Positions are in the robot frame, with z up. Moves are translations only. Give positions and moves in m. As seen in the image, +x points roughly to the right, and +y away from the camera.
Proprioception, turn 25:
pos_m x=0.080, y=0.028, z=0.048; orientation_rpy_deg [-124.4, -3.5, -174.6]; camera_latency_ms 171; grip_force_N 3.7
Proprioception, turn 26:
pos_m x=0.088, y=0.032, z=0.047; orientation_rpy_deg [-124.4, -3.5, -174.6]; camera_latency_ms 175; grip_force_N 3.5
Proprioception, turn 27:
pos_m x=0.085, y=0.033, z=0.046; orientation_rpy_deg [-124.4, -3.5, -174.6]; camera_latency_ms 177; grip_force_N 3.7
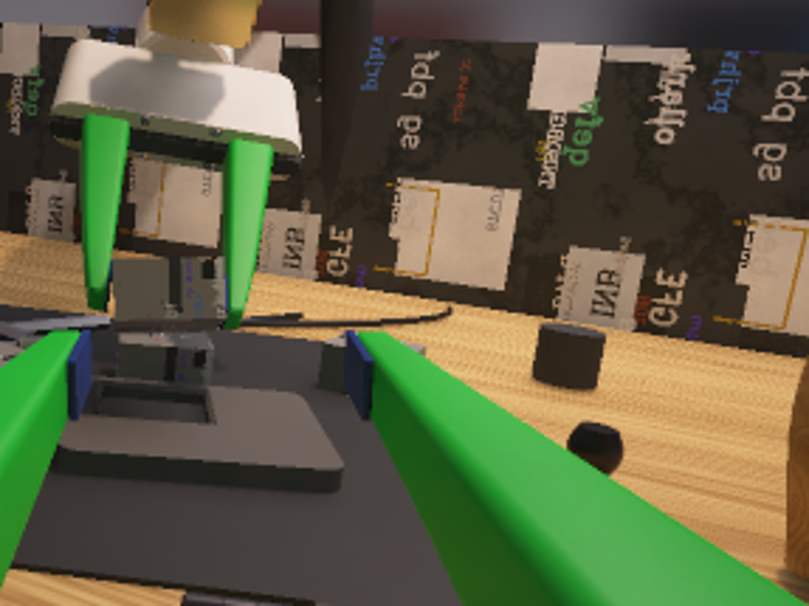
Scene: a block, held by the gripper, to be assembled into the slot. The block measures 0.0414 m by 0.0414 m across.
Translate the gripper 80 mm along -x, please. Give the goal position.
x=0.005, y=0.033, z=0.046
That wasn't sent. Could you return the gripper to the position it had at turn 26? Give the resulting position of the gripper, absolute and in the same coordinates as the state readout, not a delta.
x=0.088, y=0.032, z=0.047
